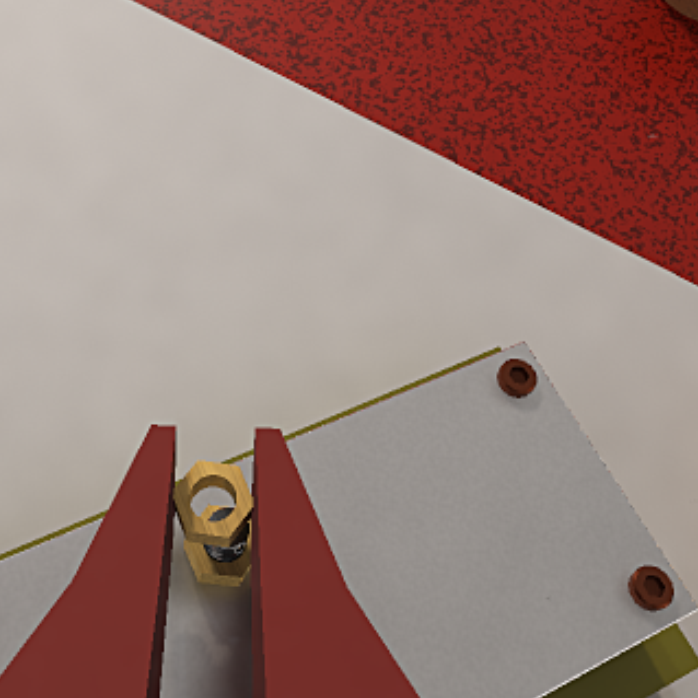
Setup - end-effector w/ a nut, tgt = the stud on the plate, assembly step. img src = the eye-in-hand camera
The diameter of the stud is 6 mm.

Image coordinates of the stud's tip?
(228, 527)
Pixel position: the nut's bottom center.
(212, 509)
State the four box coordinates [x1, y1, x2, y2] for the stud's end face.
[207, 506, 249, 548]
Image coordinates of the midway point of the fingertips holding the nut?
(214, 475)
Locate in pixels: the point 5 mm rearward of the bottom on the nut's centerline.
(213, 498)
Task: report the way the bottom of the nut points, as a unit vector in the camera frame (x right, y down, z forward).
[-0.04, 0.52, 0.85]
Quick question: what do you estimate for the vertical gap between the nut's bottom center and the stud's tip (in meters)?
0.0014
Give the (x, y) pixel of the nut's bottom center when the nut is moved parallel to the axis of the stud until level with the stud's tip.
(211, 512)
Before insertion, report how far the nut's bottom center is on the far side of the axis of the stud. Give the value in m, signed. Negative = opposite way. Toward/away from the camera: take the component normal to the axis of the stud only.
0.0014
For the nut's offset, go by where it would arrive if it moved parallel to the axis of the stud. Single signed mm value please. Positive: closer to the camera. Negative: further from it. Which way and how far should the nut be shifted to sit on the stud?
1.4
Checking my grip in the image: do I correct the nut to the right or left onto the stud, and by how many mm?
Right, 2.7 mm
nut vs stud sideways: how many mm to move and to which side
2.7 mm, right
